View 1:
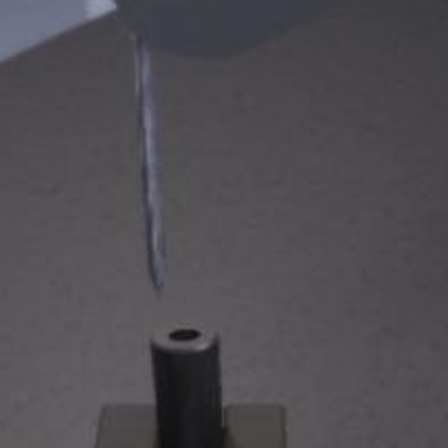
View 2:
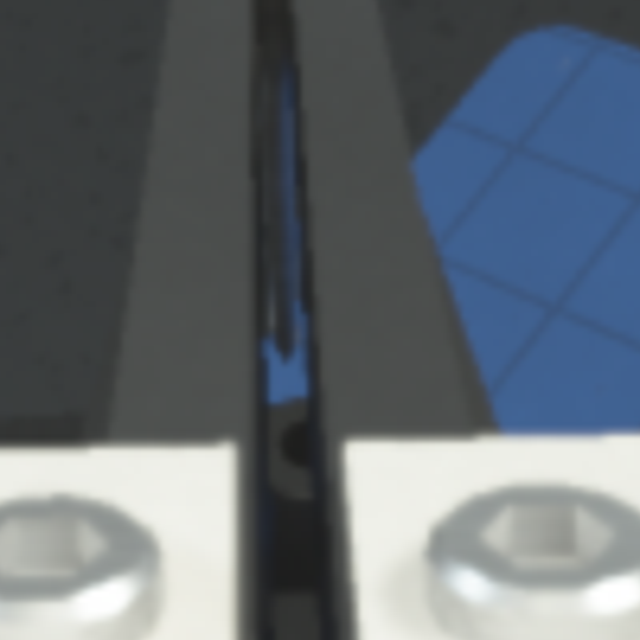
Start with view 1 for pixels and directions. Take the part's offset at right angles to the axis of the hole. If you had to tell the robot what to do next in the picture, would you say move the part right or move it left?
I'd say move it right.

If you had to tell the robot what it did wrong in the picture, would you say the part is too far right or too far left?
I'd say it's too far left.

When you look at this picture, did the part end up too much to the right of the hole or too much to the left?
left

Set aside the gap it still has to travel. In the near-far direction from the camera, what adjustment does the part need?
Move it farther from the camera.

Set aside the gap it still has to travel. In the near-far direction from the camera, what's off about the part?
It's too near the camera.

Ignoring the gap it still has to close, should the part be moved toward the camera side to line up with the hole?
No
